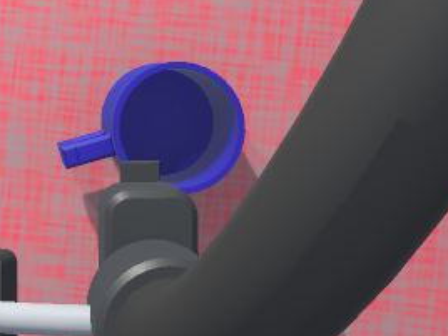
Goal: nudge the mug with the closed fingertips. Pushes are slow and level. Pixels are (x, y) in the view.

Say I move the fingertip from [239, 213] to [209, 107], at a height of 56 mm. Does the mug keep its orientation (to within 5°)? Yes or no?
No
